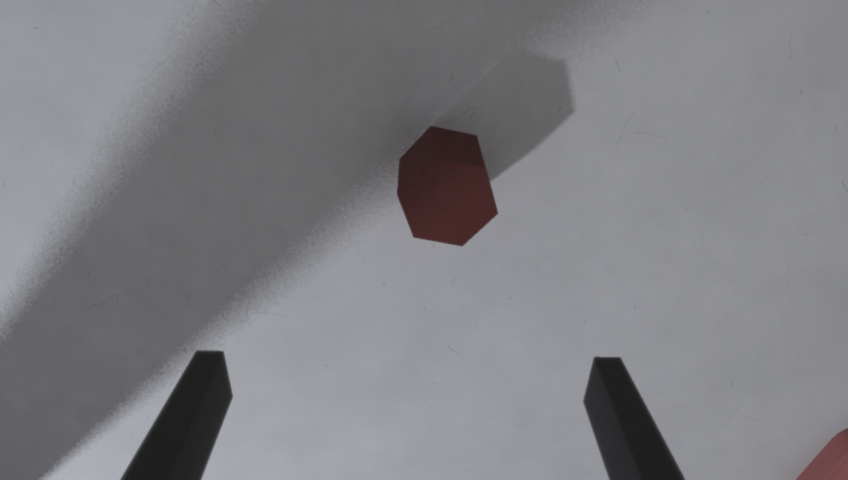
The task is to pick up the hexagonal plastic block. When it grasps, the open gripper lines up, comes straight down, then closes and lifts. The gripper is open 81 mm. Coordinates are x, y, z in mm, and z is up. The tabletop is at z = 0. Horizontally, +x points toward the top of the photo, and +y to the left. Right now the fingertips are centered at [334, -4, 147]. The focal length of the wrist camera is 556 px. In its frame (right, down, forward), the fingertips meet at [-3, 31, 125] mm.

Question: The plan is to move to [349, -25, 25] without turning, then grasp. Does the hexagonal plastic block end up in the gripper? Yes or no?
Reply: No
